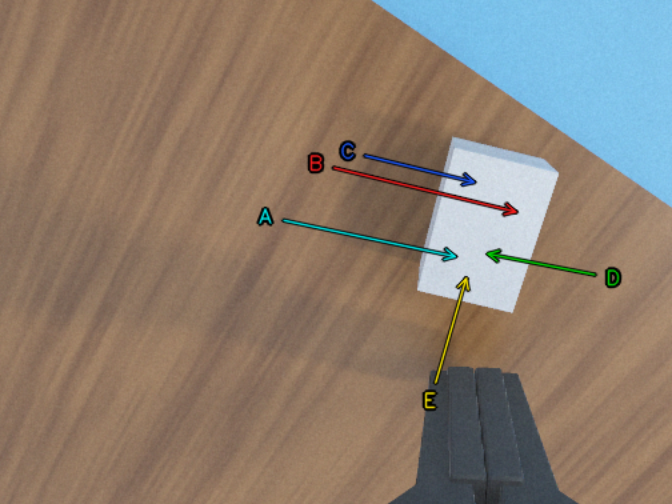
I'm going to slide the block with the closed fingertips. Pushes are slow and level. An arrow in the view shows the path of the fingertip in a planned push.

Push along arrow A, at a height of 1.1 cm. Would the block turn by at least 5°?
Yes

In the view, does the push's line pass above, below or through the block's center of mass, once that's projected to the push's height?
Below it

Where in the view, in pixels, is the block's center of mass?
(482, 223)

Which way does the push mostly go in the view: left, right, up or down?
right

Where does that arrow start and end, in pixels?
From (283, 220) to (455, 256)
